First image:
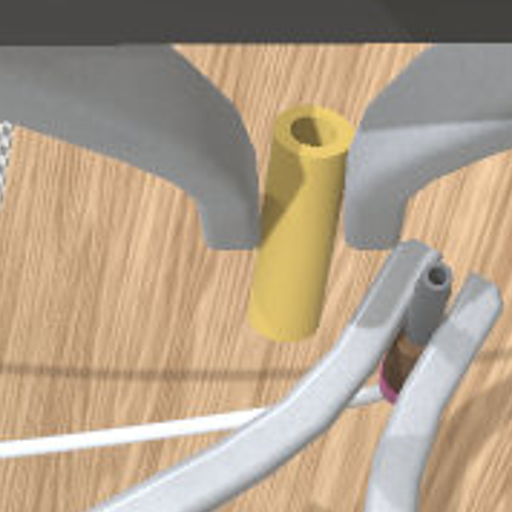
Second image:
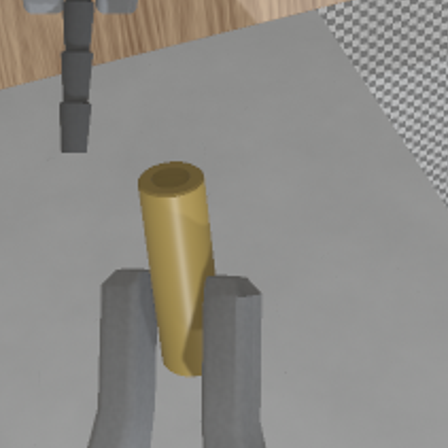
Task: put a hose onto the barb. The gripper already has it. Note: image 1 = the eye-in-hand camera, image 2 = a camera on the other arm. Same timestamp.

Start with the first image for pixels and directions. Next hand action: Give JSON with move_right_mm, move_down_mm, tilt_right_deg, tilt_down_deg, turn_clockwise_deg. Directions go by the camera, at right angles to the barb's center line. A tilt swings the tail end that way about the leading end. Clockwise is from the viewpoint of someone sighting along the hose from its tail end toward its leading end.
{"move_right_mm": 18.3, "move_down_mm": -5.8, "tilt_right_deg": -7, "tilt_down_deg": 31, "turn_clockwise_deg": 0}
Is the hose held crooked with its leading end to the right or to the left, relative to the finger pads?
Left
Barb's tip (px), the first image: (437,275)
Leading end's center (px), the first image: (284,317)
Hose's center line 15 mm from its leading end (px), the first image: (298,223)
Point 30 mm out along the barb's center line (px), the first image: (460,201)
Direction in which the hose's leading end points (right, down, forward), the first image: [-0.12, 0.72, 0.68]
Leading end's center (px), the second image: (170,177)
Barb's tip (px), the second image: (73,152)
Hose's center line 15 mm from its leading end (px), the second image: (183,275)
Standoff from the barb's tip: 3.0 mm
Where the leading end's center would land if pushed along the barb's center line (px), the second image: (171,154)
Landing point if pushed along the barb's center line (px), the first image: (284,323)
